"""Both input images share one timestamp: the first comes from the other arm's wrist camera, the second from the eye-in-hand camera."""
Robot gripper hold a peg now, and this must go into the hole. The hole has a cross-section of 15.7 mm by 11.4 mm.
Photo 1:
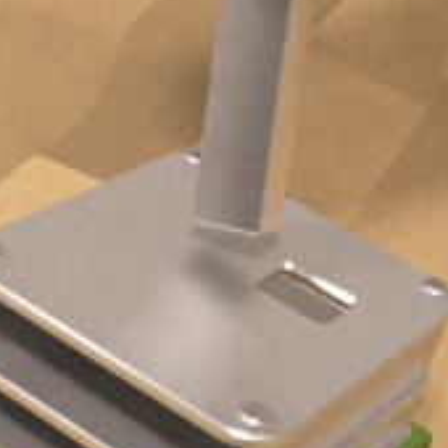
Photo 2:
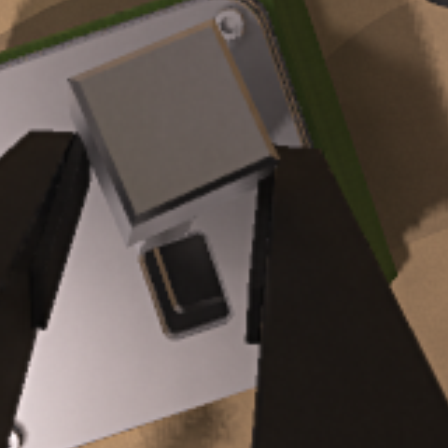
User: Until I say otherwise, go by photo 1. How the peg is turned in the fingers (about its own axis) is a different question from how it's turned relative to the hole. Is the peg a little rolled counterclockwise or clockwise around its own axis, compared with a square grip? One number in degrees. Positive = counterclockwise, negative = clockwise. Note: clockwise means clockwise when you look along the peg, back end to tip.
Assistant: 29

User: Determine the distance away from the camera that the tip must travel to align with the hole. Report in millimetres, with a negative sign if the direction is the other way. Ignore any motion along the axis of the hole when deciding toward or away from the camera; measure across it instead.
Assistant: -6

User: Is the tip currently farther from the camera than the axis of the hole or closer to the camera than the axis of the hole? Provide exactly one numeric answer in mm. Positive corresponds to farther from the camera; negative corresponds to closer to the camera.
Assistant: 6

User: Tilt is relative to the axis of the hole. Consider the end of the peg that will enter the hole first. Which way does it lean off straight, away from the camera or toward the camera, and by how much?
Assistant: Toward the camera, 20°

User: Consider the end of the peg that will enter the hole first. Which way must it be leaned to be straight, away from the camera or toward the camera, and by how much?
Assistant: Away from the camera, 20°

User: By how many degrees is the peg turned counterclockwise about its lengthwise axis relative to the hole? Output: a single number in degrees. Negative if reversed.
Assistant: 5

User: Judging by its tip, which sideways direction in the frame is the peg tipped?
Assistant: Right

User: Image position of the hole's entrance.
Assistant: (303,292)

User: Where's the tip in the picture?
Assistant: (235,228)

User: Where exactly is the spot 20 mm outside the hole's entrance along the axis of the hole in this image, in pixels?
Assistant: (332,196)

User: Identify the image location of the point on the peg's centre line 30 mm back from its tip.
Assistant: (259,61)

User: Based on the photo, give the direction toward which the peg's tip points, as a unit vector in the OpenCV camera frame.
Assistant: [-0.14, 0.97, 0.21]

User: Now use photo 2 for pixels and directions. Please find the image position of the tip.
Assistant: (147,206)

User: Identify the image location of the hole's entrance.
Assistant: (186,285)

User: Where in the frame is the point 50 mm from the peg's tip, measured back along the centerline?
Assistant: (162,156)

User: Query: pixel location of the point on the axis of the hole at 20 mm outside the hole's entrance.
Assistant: (175,318)

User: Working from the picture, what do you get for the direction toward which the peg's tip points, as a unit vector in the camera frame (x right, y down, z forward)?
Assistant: [-0.13, 0.31, 0.94]

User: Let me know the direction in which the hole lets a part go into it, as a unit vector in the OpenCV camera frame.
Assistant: [0.02, -0.02, 1.00]

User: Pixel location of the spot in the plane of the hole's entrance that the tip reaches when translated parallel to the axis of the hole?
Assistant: (150,199)

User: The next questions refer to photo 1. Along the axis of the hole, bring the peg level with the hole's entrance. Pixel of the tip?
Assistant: (228,252)
